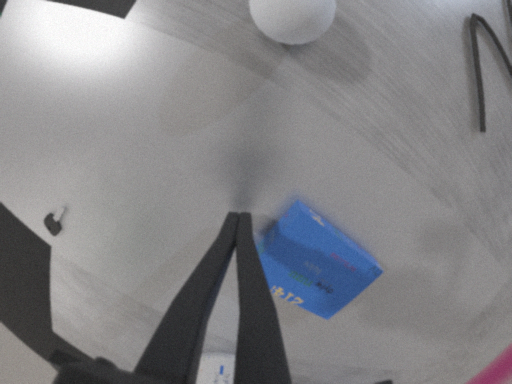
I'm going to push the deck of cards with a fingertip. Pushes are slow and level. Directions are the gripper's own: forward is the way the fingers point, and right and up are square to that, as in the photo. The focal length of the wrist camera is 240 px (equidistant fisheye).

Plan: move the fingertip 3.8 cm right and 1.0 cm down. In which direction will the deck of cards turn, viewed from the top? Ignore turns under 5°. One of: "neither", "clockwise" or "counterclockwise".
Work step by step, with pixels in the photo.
The push goes from (239, 218) to (302, 234).
In the photo, it goes mostly right.
The center of mass is at (315, 268).
The push's line passes above the center of mass.
Pushing right, above the center of mass, turns it clockwise.
Answer: clockwise

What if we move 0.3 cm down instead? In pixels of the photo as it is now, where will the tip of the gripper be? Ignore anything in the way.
(239, 223)

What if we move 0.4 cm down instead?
(239, 224)

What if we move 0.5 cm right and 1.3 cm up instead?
(247, 198)

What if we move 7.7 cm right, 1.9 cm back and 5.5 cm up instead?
(392, 138)

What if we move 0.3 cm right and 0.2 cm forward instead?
(244, 216)

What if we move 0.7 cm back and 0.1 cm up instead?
(238, 223)
